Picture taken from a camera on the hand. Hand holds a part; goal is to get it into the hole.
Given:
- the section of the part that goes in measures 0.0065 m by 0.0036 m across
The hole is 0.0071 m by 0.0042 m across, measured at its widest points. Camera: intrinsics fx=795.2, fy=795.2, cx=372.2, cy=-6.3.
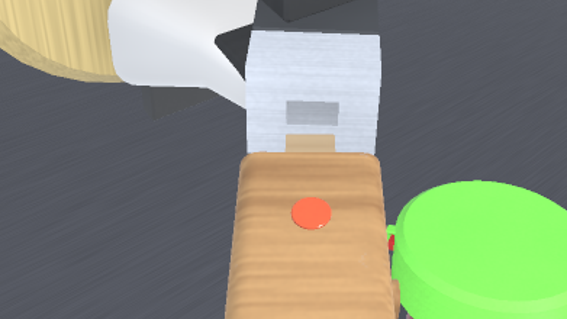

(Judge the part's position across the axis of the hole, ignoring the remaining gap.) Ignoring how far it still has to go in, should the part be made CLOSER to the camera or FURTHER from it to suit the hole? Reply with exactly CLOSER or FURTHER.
CLOSER
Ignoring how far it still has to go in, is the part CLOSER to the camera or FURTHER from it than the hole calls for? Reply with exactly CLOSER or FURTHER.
FURTHER
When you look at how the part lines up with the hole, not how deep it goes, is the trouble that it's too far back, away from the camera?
Yes
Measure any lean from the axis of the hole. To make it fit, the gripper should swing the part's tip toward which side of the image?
Right
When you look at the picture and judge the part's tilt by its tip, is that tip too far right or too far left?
The tip is too far left.
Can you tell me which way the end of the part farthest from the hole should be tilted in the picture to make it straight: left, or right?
Left
